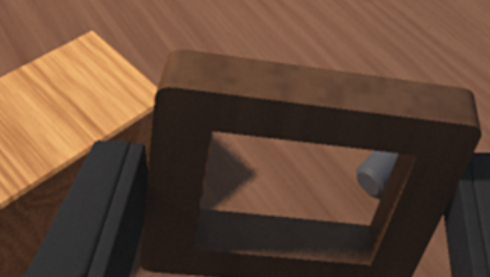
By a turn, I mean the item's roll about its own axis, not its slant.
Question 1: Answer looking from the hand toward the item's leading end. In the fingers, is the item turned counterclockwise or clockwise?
Clockwise
